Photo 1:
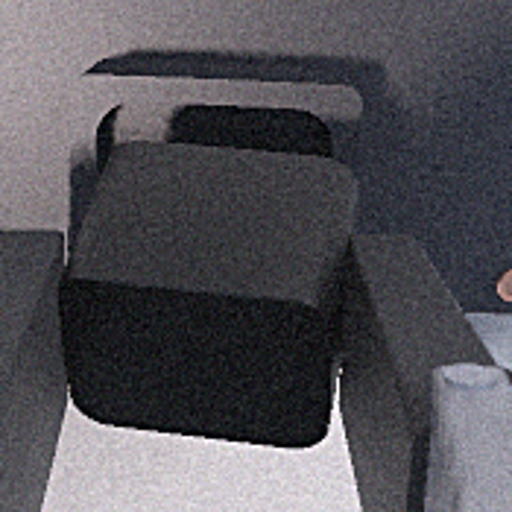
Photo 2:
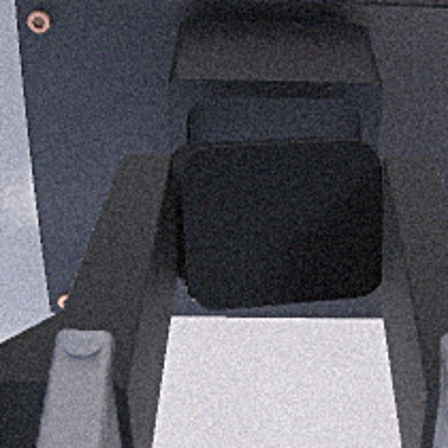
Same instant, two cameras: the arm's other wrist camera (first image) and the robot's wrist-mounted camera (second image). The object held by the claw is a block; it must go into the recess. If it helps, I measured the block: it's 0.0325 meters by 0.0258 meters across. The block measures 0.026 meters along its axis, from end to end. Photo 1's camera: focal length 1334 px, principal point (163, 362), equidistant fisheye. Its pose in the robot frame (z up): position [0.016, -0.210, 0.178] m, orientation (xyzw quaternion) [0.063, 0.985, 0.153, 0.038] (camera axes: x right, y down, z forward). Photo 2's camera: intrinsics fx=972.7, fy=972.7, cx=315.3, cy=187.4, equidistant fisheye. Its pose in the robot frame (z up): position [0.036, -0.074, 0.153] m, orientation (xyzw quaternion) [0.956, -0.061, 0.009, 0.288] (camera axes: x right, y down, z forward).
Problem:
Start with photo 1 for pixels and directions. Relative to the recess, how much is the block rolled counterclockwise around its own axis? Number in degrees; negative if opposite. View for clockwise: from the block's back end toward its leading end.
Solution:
2
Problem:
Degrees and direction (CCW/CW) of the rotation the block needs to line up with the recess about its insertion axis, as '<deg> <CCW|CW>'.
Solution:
2 CW
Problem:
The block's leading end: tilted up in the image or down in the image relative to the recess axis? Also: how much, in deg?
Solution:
29° up
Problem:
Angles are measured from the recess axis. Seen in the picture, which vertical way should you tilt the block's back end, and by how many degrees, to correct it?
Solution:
Up, 29°
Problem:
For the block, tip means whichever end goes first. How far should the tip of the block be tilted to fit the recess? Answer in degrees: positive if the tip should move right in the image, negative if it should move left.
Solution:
-10°
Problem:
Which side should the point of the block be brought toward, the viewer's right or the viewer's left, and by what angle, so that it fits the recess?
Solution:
The viewer's left, 10°
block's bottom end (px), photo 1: (234, 224)
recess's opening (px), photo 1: (212, 199)
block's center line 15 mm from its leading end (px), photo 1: (211, 303)
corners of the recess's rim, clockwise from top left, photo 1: (95, 100), (336, 110), (324, 297), (92, 286)
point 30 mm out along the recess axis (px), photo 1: (207, 245)
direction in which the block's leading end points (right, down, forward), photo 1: [0.22, -0.72, 0.66]
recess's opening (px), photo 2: (273, 159)
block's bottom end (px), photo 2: (256, 210)
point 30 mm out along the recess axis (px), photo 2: (275, 250)
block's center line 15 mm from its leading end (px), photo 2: (272, 217)
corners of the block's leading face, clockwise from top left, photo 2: (164, 144), (339, 135), (345, 272), (173, 286)
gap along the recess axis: 18 mm
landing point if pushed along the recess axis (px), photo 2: (256, 159)
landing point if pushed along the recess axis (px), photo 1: (234, 199)
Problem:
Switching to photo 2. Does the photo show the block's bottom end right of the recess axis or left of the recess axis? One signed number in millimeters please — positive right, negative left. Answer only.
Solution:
-3
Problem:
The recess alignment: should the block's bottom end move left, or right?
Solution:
right
